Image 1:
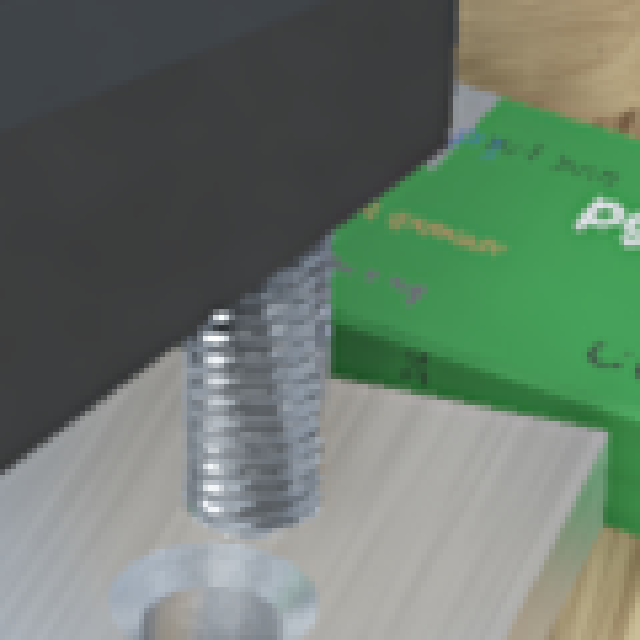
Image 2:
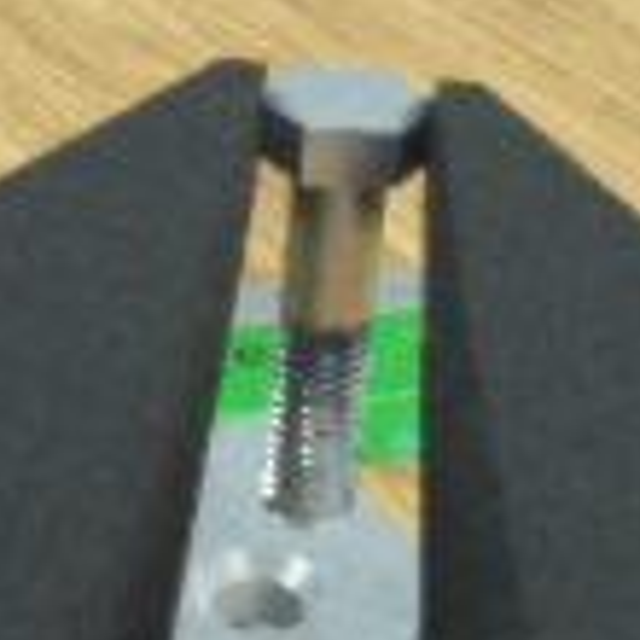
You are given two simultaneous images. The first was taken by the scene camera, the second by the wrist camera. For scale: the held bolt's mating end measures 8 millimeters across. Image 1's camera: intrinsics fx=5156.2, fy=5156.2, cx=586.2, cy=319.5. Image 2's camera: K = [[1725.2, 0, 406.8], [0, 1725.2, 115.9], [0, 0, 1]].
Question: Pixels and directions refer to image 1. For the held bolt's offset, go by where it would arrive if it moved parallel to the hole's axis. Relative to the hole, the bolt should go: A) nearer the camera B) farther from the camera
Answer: B

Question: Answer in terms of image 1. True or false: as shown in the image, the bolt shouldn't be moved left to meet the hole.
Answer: False

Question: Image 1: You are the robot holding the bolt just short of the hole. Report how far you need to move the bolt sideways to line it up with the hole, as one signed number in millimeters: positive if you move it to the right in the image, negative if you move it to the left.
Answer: -2.0 mm

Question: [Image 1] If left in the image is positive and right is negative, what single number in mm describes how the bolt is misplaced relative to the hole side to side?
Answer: -2.0 mm
